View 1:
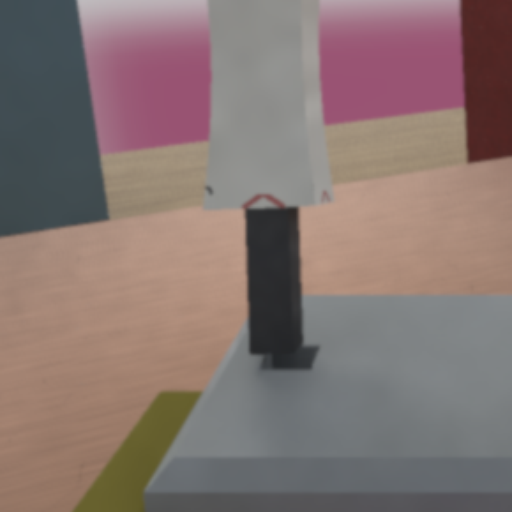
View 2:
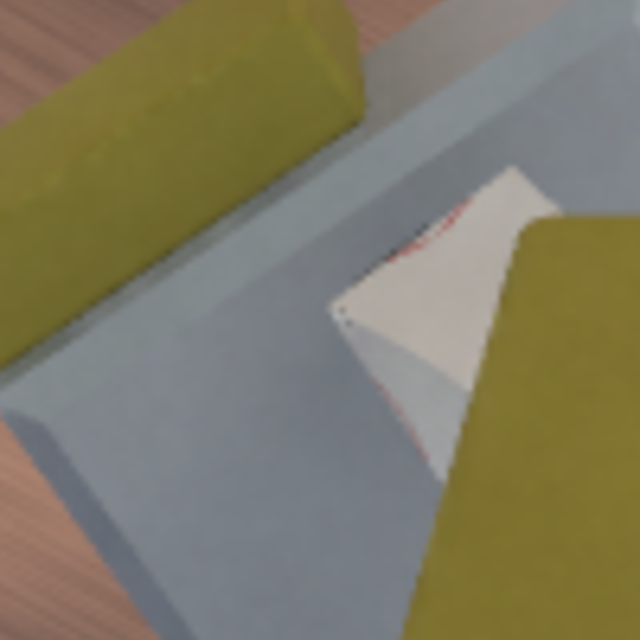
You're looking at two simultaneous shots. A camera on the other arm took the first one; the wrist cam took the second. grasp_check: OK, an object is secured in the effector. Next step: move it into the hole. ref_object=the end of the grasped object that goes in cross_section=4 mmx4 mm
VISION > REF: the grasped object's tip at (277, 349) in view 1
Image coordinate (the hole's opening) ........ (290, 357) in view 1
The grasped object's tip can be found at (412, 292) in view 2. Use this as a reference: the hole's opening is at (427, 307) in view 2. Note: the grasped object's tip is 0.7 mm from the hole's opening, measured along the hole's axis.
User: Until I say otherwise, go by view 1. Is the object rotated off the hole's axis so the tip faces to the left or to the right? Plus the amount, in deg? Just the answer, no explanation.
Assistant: Left, 1°

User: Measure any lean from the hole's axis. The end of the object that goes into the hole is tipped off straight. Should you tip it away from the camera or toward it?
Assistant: away

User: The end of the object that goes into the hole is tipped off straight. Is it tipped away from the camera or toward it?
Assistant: toward
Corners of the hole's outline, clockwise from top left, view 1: (271, 345), (319, 345), (310, 369), (259, 369)
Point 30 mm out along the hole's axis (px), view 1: (271, 28)
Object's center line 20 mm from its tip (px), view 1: (269, 131)
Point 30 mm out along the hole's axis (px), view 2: (450, 610)
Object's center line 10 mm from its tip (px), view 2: (468, 326)
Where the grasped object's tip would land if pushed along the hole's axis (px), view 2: (412, 287)
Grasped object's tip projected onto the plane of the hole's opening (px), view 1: (277, 357)
